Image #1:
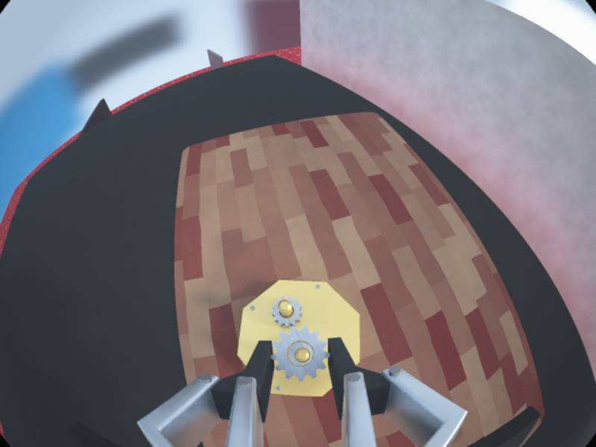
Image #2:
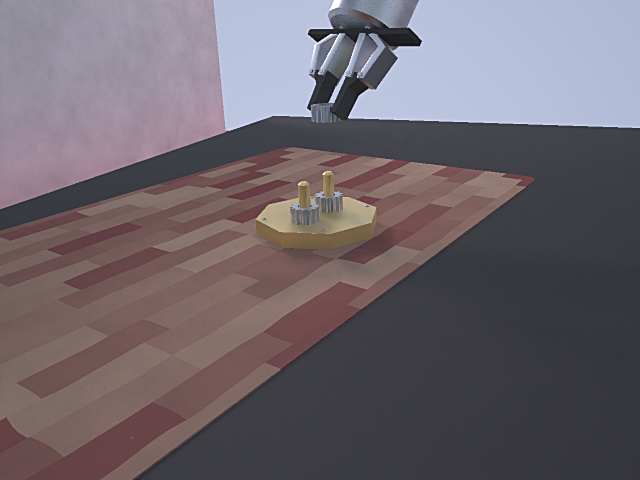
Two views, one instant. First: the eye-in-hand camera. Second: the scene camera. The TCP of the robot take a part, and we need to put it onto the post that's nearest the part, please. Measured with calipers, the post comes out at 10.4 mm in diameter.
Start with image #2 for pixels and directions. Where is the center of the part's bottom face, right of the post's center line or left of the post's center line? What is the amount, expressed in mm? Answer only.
0.2 mm left
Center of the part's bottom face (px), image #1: [300, 353]
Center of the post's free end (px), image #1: [301, 354]
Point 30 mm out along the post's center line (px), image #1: [301, 354]
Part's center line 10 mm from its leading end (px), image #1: [300, 353]
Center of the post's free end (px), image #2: [328, 171]
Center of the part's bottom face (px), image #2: [326, 120]
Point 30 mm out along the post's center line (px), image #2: [327, 140]
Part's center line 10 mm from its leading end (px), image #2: [325, 109]
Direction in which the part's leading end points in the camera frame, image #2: [0.04, 0.93, 0.36]
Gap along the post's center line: 48.7 mm
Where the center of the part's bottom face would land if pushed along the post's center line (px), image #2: [327, 171]
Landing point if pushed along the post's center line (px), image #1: [301, 354]
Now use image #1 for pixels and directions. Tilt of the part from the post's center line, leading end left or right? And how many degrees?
0 deg
